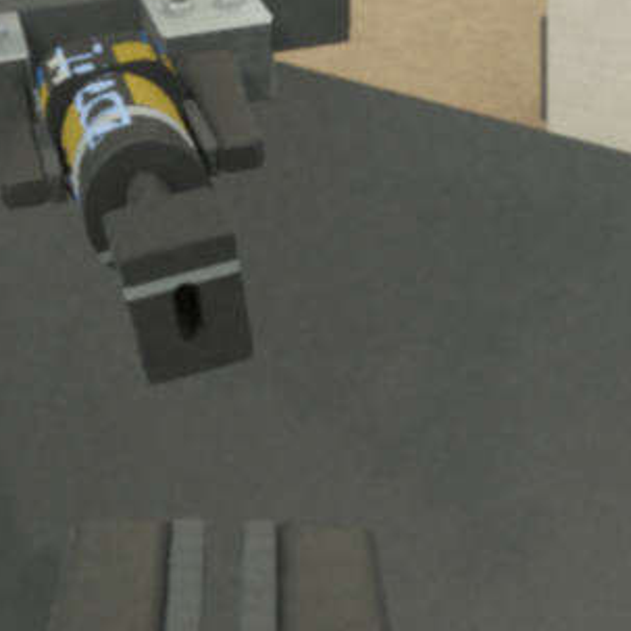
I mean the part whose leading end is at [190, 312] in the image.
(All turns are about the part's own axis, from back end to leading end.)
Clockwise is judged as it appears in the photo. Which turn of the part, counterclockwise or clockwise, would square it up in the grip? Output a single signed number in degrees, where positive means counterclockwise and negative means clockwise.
-5

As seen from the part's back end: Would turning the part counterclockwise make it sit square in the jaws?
Yes

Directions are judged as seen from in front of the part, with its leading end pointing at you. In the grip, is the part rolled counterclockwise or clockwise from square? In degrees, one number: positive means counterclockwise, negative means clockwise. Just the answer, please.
+5
